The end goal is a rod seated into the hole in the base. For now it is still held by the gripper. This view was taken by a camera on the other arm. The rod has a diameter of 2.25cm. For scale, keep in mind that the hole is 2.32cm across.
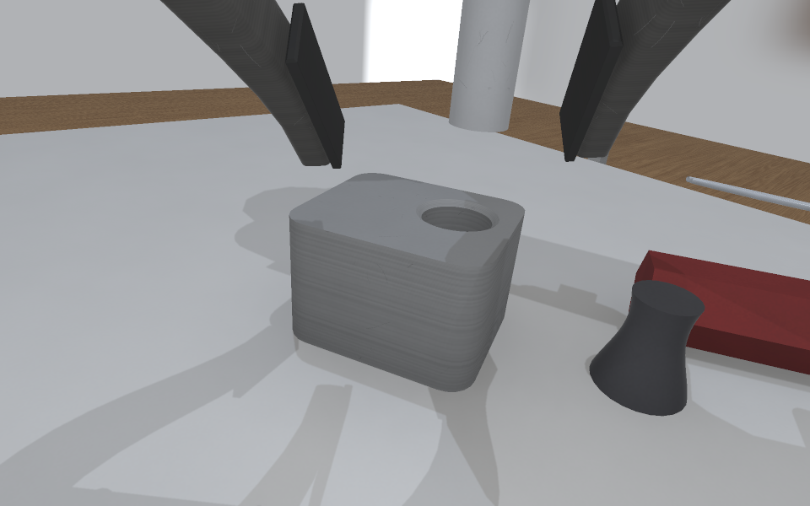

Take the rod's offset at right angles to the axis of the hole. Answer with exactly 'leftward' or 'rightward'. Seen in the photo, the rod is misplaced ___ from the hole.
rightward

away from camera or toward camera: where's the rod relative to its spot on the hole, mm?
away from camera, 40.1 mm
